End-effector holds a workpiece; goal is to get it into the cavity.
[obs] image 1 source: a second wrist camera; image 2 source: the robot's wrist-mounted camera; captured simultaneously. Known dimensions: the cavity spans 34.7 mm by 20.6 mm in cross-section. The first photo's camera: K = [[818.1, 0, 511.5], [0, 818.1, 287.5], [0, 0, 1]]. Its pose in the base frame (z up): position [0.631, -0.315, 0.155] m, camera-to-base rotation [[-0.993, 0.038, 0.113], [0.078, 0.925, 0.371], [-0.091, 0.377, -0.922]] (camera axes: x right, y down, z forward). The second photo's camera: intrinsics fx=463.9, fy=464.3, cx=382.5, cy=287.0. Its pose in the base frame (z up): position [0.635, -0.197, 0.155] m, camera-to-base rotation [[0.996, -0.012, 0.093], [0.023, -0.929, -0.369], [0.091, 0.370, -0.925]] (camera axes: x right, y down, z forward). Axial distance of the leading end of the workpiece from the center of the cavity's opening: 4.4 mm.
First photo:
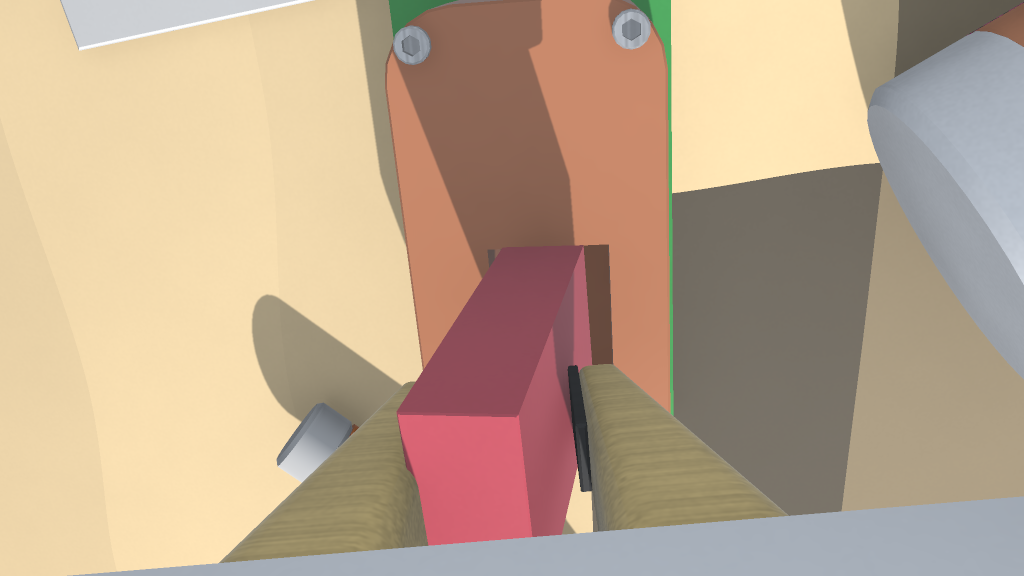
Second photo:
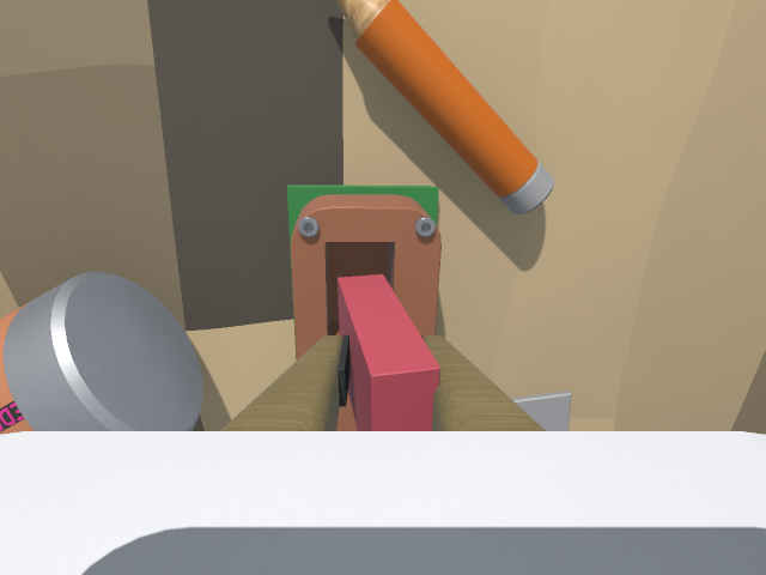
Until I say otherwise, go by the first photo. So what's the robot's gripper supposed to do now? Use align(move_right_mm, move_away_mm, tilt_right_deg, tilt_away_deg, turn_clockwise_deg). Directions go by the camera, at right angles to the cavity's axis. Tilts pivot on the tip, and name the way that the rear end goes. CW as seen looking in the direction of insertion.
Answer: align(1.0, 5.3, 7, -1, 1)
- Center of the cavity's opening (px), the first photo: (553, 339)
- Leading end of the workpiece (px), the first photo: (549, 322)
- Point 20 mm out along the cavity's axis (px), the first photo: (548, 395)
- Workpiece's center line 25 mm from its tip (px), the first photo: (520, 395)
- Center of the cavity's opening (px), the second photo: (360, 296)
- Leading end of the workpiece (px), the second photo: (361, 318)
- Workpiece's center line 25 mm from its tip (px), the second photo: (377, 360)
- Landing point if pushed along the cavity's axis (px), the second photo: (360, 312)
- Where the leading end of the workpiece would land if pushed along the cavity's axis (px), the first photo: (551, 311)
